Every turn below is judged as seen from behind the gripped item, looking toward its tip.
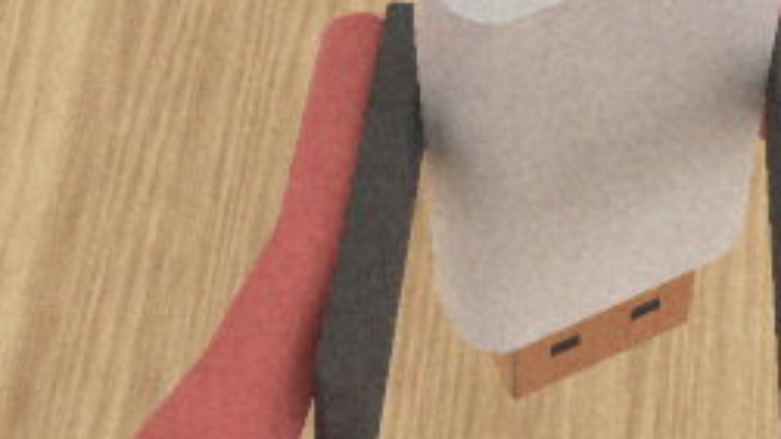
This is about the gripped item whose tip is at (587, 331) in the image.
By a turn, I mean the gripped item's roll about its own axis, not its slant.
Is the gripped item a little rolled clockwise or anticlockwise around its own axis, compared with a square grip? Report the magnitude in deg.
28° anticlockwise
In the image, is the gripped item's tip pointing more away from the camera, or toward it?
away
